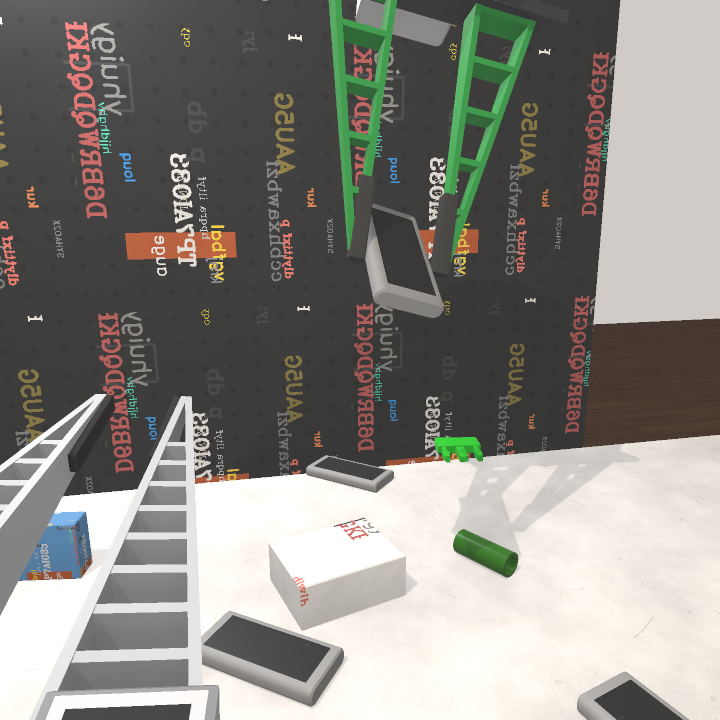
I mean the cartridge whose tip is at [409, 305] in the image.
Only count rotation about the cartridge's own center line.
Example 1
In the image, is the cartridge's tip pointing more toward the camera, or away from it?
toward
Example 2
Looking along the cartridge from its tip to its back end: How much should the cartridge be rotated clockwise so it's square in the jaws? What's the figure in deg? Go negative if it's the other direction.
-9
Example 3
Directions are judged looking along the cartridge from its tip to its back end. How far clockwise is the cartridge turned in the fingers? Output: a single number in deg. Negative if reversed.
9
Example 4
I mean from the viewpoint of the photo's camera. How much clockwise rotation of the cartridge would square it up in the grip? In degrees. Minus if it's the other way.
-9
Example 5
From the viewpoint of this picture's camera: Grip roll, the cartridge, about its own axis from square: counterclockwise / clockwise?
clockwise
